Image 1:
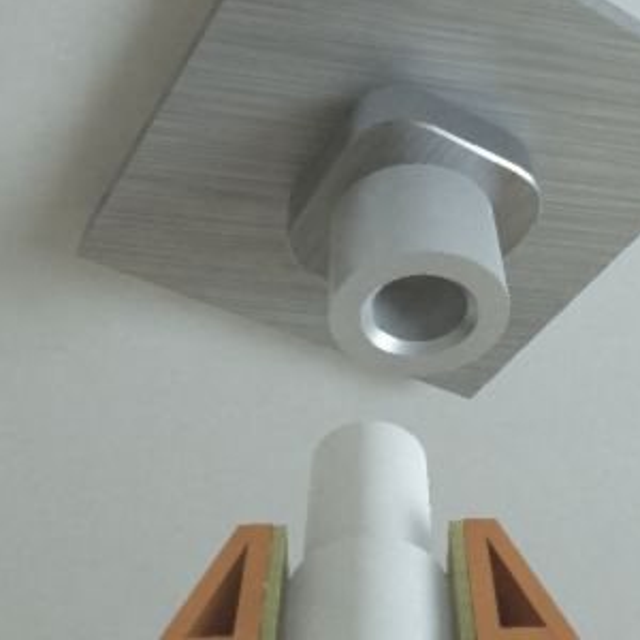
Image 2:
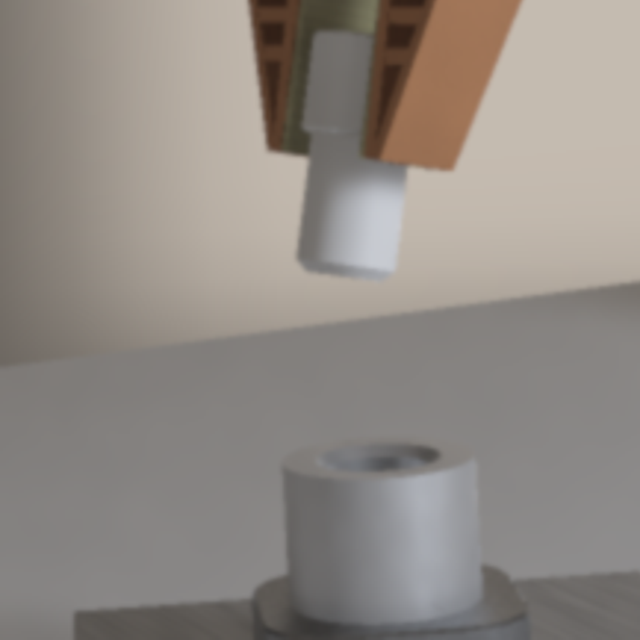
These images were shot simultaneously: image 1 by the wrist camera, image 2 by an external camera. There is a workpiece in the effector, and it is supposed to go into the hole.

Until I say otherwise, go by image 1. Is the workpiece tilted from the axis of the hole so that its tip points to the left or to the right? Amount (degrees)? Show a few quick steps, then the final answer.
Tip at [368, 456]
20 mm back along its center line: [368, 567]
If it were straight, that would be at [370, 589]
The difference has a component of 0.8 px to the left
At about 7.59 px/mm, that's 0.8 / 7.59 = 0.1 mm
Its back end leans asin(0.1 / 20) = 0° that way
So: 0°
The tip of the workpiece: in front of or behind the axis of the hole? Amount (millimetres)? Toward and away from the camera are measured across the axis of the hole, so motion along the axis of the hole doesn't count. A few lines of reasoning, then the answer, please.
Image 1: tip at [368, 456], hole at [419, 316]
Image 2: tip at [344, 276], hole at [378, 457]
Let g be the gap along the axis, d the offset away from image 1's camera, and s the offset to the right in image 1
s ≈ -9.5 mm
In image 1 it looks 20.0 mm out along the axis: 0.75 g + 0.66 d + 0.03 s = 20.0
In image 2 it looks 30.5 mm out along the axis: 0.98 g - 0.13 d - 0.16 s = 30.5
Solving: g = 29.2 mm, d = -2.5 mm
So: in front, 2.5 mm
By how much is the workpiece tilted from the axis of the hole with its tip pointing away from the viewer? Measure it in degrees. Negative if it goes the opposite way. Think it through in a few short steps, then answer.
If it were straight, the workpiece would be seen about 56° from end-on
It's seen about 43° from end-on
Its back end leans 56 - 43 = 13° toward the viewer, so its tip points away from the viewer
So: 13
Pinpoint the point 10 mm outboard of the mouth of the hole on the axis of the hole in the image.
[423, 361]
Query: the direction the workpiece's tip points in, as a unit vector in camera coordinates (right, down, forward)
[-0.06, -0.39, 0.92]
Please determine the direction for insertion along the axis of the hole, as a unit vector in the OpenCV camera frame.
[-0.07, -0.59, 0.80]
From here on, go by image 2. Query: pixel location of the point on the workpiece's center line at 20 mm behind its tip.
[358, 160]
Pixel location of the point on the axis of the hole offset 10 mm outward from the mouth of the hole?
[375, 398]
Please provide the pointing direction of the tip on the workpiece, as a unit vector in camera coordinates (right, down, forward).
[-0.13, 0.98, -0.16]
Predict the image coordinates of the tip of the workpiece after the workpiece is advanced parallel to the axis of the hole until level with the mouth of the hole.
[353, 447]
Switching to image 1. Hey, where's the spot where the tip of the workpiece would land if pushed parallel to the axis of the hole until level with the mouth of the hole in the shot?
[366, 310]
